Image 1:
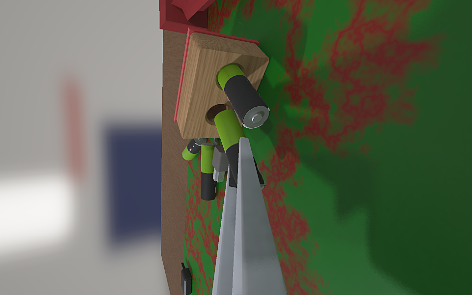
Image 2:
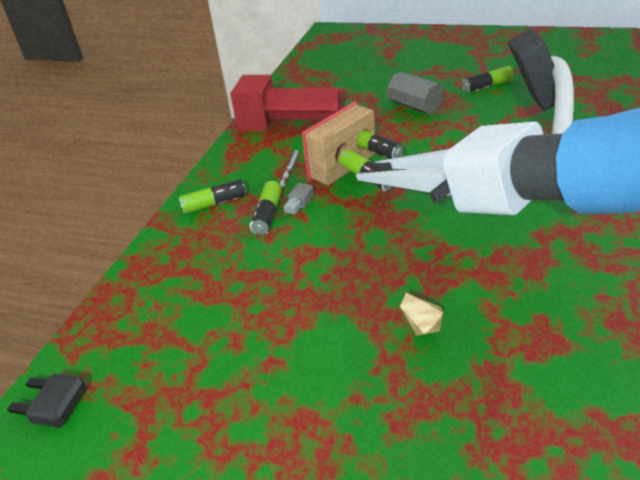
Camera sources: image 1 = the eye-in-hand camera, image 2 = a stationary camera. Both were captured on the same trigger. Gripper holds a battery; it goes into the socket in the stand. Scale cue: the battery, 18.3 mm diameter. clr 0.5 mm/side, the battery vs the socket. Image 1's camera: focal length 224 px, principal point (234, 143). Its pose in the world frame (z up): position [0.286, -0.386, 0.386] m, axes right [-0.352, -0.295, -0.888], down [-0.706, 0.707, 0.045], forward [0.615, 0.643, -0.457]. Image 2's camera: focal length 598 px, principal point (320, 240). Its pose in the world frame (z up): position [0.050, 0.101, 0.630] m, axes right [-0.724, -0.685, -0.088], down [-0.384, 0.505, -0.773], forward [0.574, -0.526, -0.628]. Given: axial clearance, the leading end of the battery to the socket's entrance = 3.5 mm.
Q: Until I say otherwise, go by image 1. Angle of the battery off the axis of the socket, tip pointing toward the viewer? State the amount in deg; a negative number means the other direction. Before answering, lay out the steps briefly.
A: If it were straight, the battery would be seen about 45° from end-on
It's seen about 52° from end-on
Its back end leans 52 - 45 = 7° away from the viewer, so its tip points toward the viewer
So: 7
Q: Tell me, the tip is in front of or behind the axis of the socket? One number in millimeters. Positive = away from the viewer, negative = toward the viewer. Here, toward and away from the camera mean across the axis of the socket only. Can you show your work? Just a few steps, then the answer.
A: Image 1: tip at (225, 117), socket at (218, 114)
Image 2: tip at (345, 157), socket at (342, 153)
Let g be the gap along the axis, d the offset away from image 1's camera, and s the offset to the right in image 1
s ≈ 3.6 mm
In image 1 it looks 4.0 mm out along the axis: 0.69 g + 0.72 d - 0.01 s = 4.0
In image 2 it looks 4.6 mm out along the axis: 0.8 g - 0.15 d + 0.58 s = 4.6
Solving: g = 3.6 mm, d = 2.2 mm
So: 2.2
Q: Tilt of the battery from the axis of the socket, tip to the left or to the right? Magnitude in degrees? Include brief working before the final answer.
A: Tip at (225, 117)
30 mm back along its center line: (236, 147)
If it were straight, that would be at (238, 143)
The difference has a component of 3.4 px to the left
At about 1.36 px/mm, that's 3.4 / 1.36 = 2.5 mm
Its back end leans asin(2.5 / 30) = 5° that way, so its tip points to the right
So: right, 5 degrees
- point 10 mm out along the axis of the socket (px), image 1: (222, 122)
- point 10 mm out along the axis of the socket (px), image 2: (349, 156)
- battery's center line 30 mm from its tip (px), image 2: (365, 168)
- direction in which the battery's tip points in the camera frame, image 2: [-0.62, -0.45, 0.64]
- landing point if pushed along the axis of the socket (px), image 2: (343, 156)
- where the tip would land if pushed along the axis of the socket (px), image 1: (223, 114)
